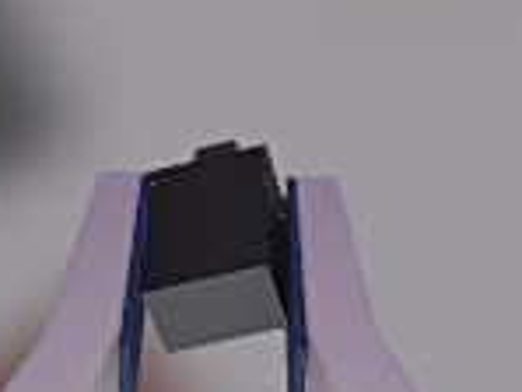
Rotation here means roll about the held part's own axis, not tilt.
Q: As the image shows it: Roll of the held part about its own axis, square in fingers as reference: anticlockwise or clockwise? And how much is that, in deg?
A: anticlockwise, 17.6°
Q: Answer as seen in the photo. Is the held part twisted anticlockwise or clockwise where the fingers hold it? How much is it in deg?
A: anticlockwise, 17.6°
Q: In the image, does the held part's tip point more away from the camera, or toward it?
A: away
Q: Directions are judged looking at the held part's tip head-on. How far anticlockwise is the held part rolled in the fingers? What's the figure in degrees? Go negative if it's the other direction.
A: -17.6
